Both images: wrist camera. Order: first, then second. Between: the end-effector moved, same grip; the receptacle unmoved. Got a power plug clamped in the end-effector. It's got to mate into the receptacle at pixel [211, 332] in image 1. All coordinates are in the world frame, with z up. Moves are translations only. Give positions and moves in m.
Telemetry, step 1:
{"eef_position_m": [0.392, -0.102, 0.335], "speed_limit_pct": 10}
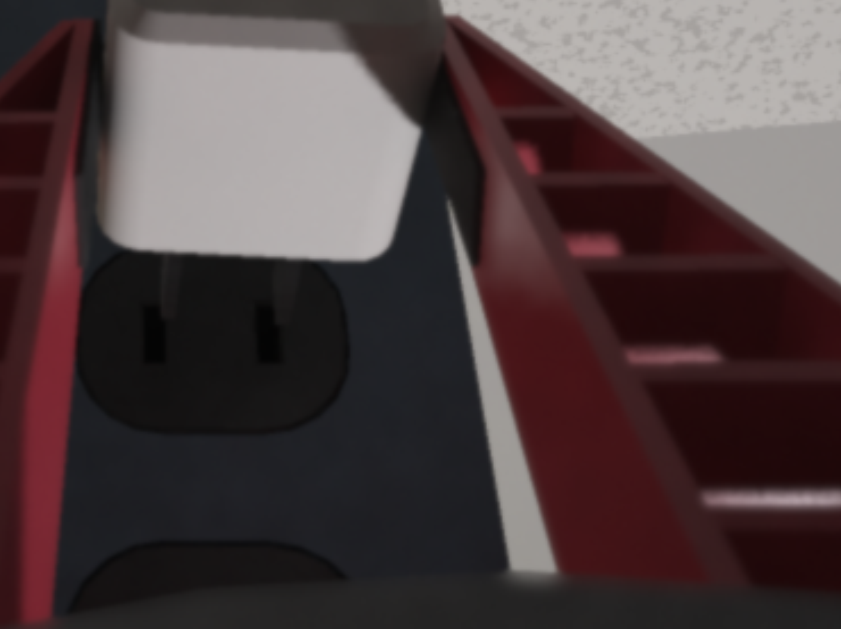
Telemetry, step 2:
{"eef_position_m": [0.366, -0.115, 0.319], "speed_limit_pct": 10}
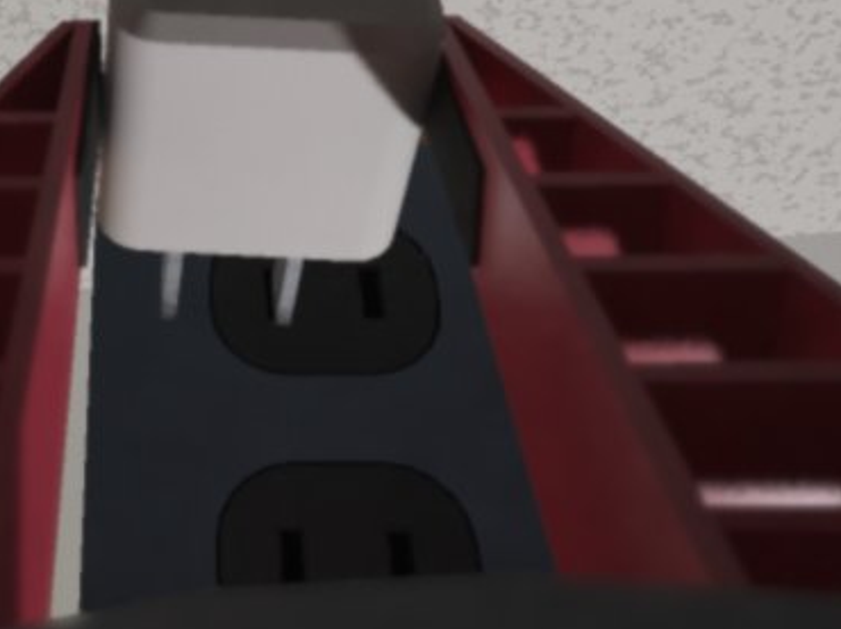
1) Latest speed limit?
10%
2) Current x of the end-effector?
0.366 m
